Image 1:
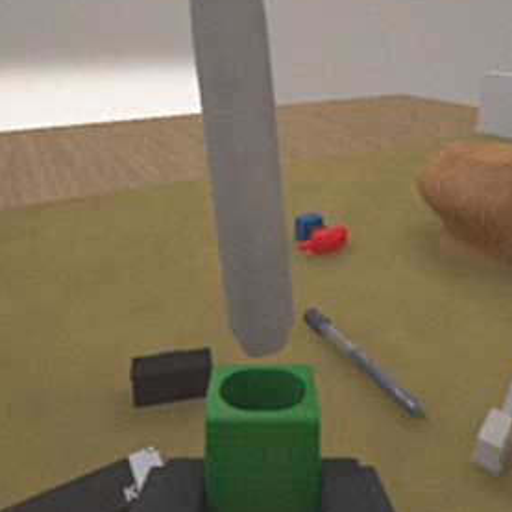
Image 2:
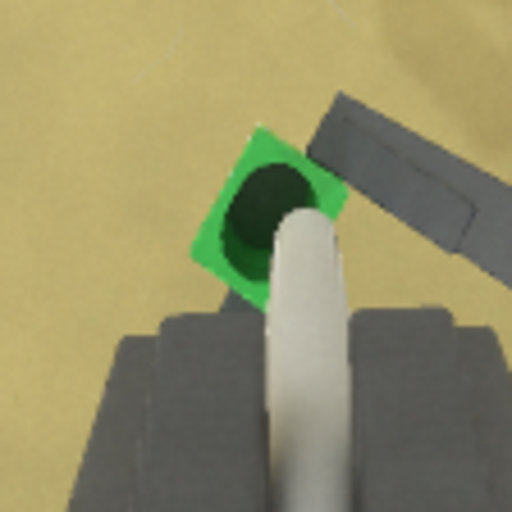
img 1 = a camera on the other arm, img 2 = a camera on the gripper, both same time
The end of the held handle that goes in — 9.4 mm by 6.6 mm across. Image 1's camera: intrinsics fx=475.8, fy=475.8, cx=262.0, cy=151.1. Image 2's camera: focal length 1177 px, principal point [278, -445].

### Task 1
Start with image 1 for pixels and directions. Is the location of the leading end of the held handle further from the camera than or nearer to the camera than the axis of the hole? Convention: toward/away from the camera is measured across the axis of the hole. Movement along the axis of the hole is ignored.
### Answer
nearer
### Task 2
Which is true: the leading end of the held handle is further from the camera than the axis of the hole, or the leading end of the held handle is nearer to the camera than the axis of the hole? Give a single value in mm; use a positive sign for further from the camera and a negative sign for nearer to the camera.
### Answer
-4.1
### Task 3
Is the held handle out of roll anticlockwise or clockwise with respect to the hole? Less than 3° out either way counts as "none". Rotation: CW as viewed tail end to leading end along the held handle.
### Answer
anticlockwise
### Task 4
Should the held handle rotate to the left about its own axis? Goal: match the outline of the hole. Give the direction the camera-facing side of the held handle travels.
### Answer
yes
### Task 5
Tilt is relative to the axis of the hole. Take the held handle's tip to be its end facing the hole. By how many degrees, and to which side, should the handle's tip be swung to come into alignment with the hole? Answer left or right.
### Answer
6 degrees, left
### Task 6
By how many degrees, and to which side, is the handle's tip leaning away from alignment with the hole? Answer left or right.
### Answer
6 degrees, right
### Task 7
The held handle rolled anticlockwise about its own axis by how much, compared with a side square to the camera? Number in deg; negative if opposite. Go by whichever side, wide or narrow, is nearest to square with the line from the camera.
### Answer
18
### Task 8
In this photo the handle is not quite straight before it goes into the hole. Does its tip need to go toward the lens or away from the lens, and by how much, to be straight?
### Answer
Toward the lens, 2°
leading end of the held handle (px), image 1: [264, 347]
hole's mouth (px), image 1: [262, 388]
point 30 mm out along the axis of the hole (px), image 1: [262, 187]
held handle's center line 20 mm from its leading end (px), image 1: [249, 204]
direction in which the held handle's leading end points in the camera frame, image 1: [0.10, 0.98, 0.16]
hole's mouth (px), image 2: [269, 222]
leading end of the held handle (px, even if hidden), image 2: [304, 249]
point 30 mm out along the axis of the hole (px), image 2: [271, 251]
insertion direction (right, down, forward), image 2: [-0.01, 0.43, 0.90]
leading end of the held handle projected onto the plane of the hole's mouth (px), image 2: [301, 240]
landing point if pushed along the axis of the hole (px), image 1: [264, 407]
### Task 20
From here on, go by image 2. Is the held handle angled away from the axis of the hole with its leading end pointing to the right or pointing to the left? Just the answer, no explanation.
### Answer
right
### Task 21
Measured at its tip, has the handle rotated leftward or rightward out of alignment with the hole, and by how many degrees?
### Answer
Rightward, 2°
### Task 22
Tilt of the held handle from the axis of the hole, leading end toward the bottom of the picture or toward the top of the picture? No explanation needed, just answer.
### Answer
up
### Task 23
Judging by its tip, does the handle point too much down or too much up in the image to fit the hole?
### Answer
up
